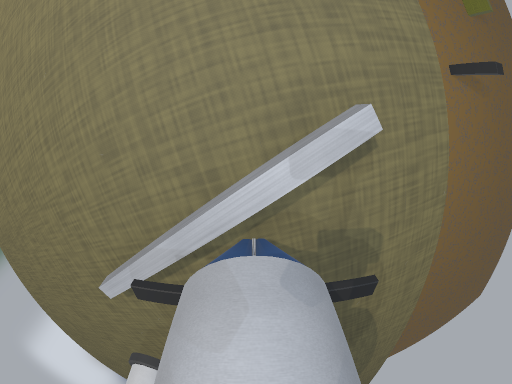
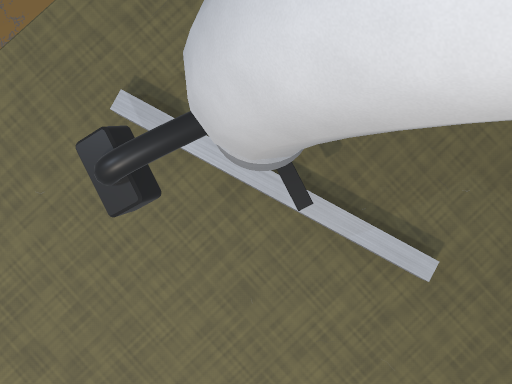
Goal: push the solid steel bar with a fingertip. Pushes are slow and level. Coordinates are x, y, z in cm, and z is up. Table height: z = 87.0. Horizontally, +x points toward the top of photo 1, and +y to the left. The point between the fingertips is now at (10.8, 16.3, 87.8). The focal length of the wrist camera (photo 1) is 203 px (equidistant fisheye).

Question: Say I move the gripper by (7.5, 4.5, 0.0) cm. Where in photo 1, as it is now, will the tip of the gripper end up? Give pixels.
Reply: (173, 128)

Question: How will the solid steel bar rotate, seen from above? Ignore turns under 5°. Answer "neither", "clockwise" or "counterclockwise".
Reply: counterclockwise

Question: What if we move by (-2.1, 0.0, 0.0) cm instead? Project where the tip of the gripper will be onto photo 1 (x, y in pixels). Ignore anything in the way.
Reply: (253, 267)

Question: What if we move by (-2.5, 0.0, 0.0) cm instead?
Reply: (254, 270)

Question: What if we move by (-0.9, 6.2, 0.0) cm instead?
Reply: (167, 250)

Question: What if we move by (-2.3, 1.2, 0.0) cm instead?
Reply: (237, 269)

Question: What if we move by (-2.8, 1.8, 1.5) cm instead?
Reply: (228, 288)

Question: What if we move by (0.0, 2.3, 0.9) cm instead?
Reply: (217, 251)
